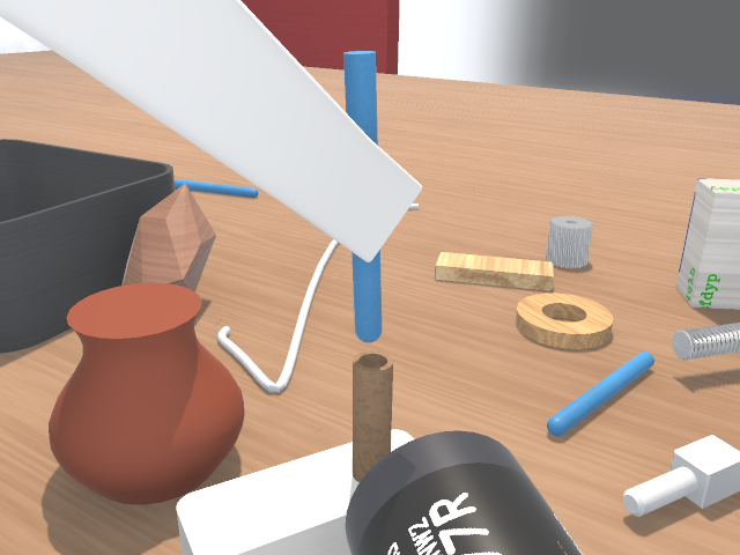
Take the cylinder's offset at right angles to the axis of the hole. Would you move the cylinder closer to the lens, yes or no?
Yes
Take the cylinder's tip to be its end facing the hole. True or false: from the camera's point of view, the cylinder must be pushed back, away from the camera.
False
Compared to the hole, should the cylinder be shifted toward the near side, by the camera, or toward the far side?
Toward the near side, 1.3 mm.
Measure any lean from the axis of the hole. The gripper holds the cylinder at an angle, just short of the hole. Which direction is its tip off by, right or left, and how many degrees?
Right, 2 degrees
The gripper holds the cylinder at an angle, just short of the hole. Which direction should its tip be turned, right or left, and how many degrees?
Left, 2 degrees
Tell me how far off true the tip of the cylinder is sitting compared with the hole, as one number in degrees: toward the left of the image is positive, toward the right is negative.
-2°
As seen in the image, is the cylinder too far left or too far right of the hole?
Too far left
